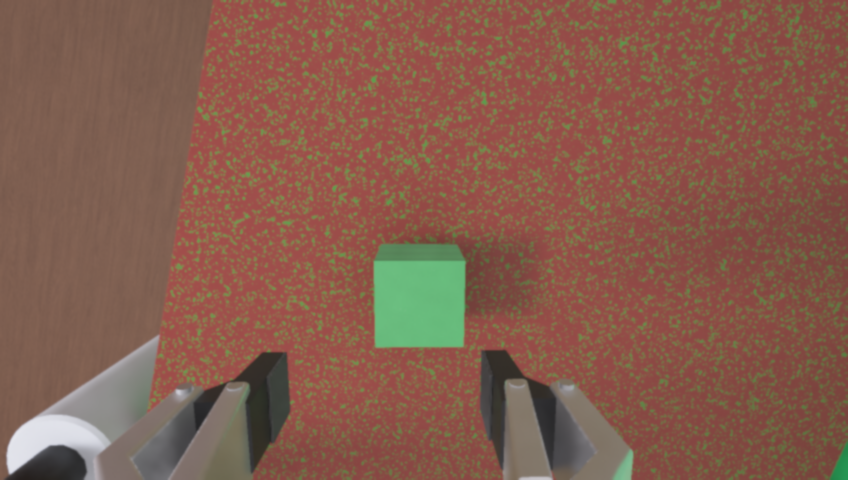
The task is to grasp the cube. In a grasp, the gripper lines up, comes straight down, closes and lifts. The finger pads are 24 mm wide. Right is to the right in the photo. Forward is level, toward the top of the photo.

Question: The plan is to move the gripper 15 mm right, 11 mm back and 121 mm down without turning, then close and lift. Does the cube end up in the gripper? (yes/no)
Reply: no
